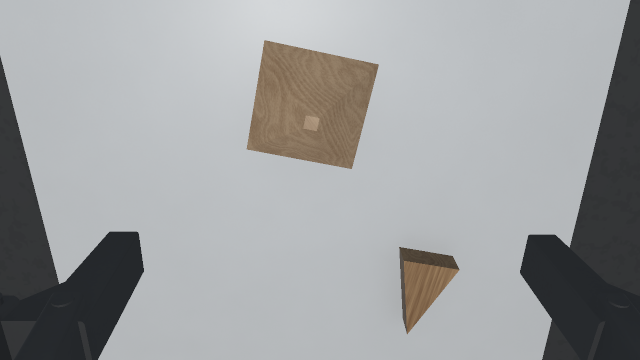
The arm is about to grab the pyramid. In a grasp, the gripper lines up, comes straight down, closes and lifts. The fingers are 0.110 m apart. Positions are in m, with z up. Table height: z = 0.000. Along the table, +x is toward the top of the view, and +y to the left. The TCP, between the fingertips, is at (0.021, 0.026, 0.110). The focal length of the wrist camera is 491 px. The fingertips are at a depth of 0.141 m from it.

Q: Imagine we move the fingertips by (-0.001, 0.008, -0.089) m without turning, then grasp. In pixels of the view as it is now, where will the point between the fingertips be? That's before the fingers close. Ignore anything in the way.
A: (307, 149)

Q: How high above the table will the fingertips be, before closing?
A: 0.021 m

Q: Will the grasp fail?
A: Yes.
